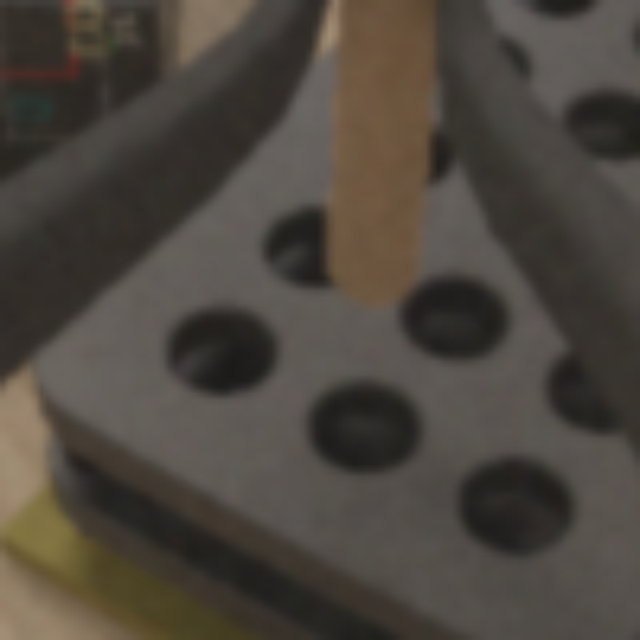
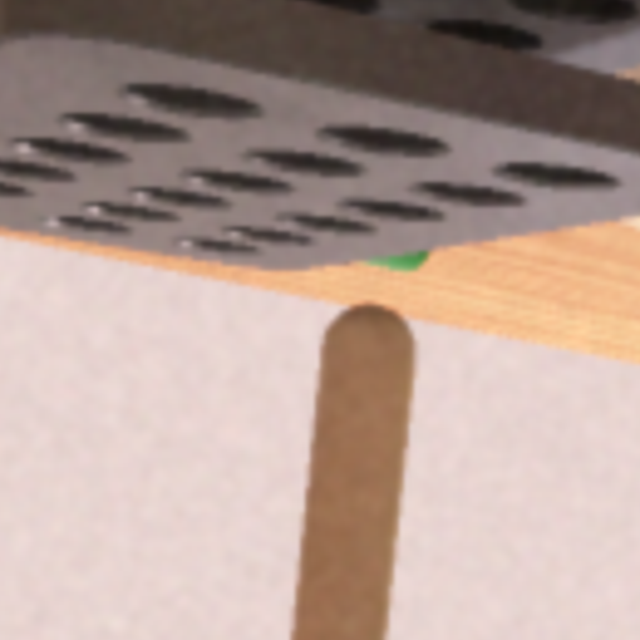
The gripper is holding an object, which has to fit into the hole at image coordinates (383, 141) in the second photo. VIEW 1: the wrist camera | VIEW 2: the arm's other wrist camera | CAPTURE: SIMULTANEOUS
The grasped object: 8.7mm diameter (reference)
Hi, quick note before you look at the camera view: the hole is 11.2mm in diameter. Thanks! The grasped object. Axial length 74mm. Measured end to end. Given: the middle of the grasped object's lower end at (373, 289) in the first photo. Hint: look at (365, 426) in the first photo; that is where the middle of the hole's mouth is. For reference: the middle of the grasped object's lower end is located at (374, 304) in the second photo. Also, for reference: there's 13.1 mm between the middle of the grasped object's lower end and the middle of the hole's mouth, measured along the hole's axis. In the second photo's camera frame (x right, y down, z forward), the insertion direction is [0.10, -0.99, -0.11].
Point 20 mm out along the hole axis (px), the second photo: (362, 376)

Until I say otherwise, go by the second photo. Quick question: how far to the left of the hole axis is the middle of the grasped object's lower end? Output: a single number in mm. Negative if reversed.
-0.5

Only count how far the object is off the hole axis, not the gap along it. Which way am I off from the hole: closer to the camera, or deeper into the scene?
Deeper into the scene.

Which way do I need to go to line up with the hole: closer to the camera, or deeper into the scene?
Closer to the camera.
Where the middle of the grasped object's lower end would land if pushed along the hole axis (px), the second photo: (387, 156)
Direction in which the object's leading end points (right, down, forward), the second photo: [0.11, -0.99, -0.06]
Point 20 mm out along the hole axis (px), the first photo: (369, 295)

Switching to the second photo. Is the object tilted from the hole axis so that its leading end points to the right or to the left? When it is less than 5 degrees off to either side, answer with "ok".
ok
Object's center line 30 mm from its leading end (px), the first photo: (385, 76)
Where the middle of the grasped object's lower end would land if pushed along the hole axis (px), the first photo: (370, 373)

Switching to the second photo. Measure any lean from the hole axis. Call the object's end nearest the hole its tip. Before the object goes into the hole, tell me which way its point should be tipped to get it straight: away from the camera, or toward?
Toward
